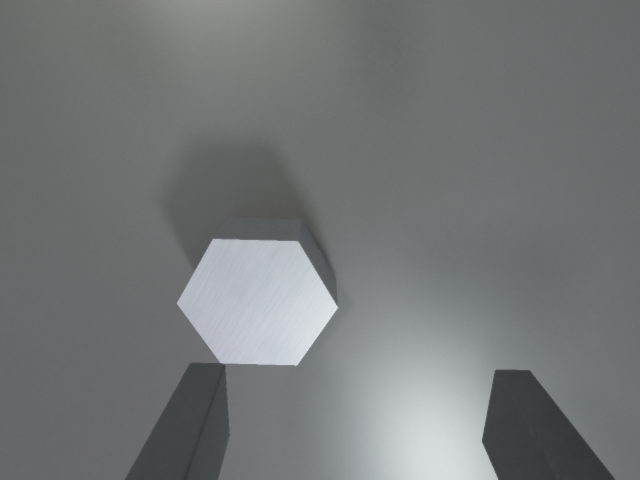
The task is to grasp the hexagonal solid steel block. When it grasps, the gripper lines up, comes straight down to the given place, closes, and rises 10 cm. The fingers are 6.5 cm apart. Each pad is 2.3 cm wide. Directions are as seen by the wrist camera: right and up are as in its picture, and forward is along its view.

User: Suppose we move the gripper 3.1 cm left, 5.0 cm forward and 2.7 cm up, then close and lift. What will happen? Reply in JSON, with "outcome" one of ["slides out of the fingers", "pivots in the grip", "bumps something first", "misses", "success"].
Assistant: {"outcome": "success"}

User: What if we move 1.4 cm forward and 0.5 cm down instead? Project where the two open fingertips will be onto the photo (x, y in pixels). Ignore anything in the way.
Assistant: [238, 402] and [468, 407]

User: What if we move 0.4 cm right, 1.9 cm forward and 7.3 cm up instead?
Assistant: [254, 127] and [476, 132]
